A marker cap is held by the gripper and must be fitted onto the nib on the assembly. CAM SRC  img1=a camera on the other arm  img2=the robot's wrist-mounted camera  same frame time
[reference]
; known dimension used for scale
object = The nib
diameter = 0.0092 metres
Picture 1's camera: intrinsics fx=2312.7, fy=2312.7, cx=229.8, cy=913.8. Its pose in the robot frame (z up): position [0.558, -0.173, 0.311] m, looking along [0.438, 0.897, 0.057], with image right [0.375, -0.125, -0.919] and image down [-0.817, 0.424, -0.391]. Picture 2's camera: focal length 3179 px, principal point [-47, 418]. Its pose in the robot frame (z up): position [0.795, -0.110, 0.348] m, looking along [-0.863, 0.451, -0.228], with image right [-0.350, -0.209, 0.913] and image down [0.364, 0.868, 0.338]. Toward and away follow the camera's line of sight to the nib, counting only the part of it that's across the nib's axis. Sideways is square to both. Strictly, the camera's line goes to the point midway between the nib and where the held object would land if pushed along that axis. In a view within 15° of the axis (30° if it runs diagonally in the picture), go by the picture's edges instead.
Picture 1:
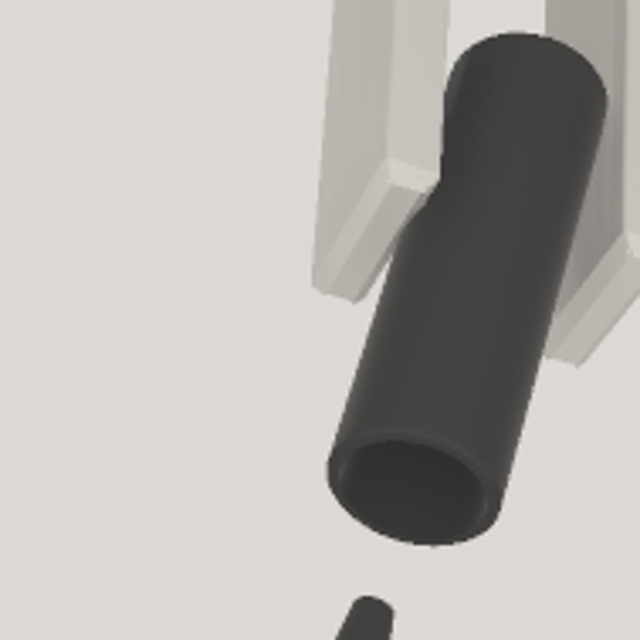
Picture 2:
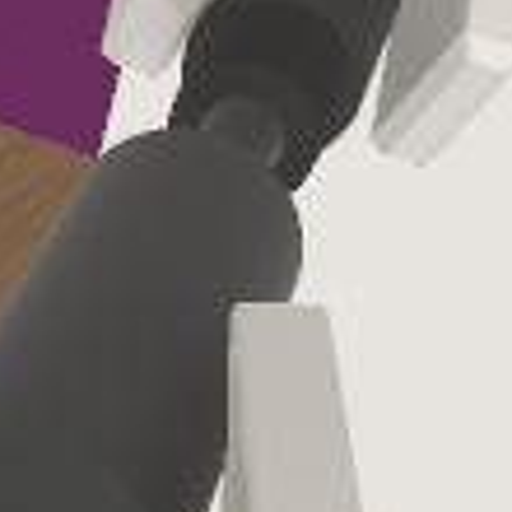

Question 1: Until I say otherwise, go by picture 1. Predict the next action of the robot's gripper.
It's lined up and straight, so push it straight on.
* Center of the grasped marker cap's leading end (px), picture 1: [412, 491]
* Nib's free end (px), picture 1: [373, 609]
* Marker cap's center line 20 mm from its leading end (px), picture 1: [477, 269]
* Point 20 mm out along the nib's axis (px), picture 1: [442, 374]
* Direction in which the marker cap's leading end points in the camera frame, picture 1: [-0.26, 0.86, -0.44]
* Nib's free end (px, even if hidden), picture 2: [220, 180]
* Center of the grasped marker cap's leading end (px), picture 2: [184, 240]
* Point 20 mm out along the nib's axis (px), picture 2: [149, 324]
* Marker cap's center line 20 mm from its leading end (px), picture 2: [104, 401]
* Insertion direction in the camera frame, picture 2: [0.24, -0.40, 0.88]
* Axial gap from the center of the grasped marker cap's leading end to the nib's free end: 9.6 mm
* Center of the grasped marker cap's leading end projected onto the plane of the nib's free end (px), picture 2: [216, 174]
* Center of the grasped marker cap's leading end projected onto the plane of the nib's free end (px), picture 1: [377, 608]

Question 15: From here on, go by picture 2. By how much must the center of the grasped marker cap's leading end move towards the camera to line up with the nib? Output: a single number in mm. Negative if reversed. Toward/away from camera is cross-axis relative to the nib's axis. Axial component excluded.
-0.2

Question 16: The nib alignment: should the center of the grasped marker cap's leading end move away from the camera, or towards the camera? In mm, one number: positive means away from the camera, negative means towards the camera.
0.2

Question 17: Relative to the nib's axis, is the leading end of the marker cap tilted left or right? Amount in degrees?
0°
